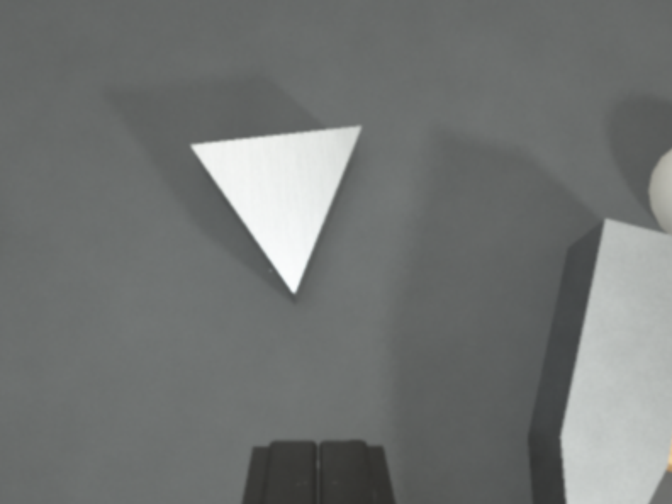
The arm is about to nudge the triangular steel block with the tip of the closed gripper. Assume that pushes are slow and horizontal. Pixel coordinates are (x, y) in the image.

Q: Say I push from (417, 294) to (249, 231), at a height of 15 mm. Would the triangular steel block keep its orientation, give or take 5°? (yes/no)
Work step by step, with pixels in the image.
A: In the image, it goes mostly left.
The center of mass is at (283, 198). Projected to the push's height, it's at (283, 193).
The push's line passes below the center of mass.
Pushing left, below the center of mass, turns it clockwise.
Answer: no
